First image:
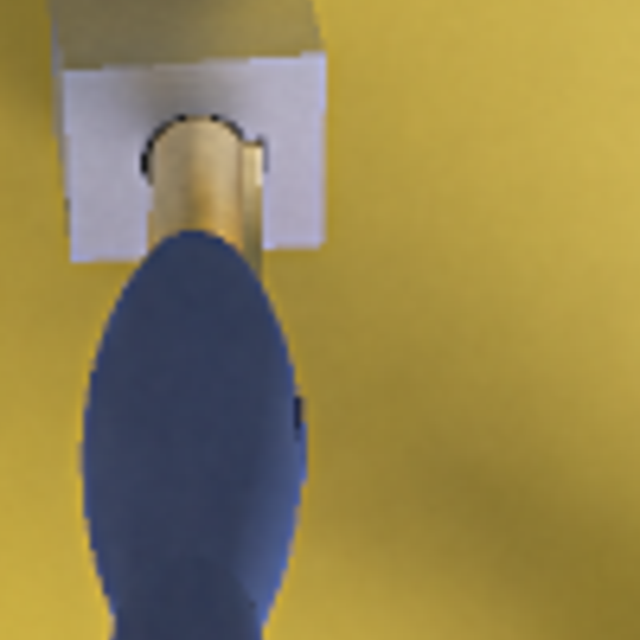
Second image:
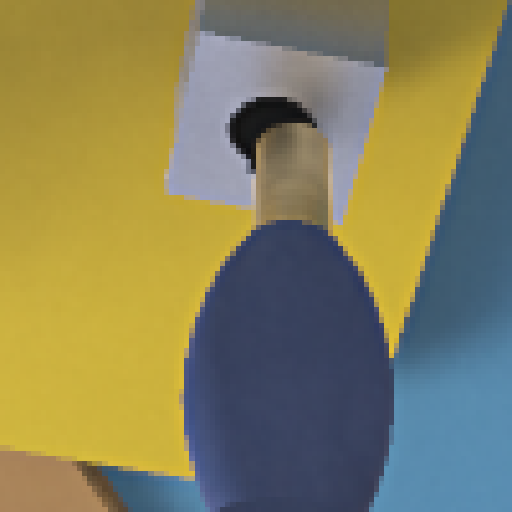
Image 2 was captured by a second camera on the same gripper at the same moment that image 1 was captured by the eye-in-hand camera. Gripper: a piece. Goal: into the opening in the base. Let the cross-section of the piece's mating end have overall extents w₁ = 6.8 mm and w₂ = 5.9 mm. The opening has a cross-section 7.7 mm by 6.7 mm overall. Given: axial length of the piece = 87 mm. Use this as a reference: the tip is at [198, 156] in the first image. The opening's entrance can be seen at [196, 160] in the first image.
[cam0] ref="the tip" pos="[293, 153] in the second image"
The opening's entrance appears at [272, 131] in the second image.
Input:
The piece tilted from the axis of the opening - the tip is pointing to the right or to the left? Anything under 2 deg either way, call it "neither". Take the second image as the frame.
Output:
neither
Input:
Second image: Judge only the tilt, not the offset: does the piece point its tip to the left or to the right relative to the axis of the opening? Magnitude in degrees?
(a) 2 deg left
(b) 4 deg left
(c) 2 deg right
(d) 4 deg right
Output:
a
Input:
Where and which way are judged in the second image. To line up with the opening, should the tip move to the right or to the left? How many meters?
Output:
Left, 0.0017 m
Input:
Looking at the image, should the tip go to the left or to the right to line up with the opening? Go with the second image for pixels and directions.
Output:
Left
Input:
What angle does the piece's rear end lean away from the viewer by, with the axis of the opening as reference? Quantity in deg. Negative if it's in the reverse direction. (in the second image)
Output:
-7
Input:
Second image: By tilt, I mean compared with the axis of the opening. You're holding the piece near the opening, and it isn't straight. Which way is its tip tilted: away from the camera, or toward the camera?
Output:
away
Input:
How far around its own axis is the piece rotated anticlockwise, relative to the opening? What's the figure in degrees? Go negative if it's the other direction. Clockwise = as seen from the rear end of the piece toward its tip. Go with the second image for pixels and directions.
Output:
3
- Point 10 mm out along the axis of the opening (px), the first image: [213, 254]
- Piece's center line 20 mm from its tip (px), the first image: [194, 352]
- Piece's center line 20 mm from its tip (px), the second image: [290, 312]
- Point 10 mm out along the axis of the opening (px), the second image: [266, 218]
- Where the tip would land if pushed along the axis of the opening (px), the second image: [295, 135]
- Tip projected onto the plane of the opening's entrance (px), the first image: [195, 137]
